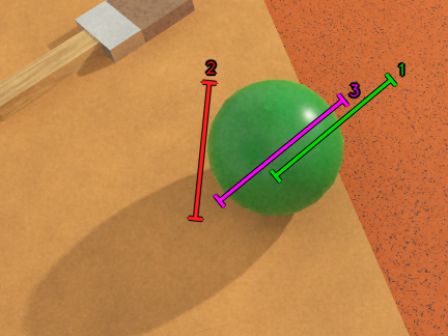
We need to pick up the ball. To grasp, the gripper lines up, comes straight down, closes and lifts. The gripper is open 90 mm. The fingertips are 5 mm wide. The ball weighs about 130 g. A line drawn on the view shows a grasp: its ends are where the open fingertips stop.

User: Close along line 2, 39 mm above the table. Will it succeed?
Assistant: No.
